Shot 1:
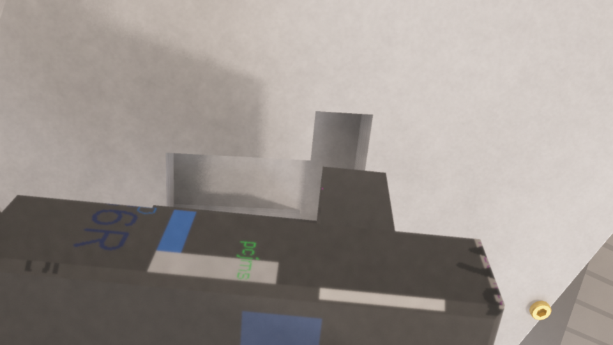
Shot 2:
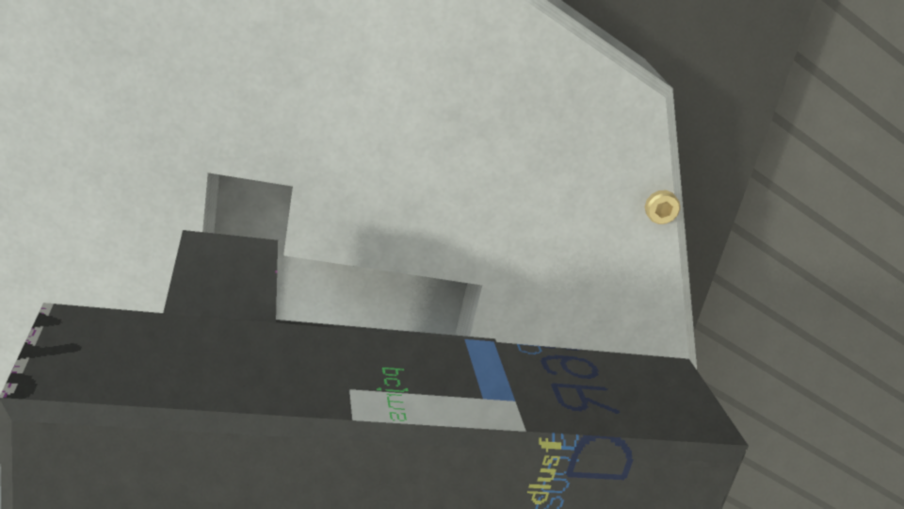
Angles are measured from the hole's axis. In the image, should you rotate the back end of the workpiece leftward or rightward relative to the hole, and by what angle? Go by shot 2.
Leftward, 6°
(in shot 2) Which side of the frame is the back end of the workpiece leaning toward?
Right
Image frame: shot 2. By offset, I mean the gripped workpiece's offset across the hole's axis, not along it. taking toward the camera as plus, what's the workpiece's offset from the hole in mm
+1.7 mm
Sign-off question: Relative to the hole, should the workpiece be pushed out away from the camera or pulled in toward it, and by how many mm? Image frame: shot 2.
Out away from the camera, 1.7 mm
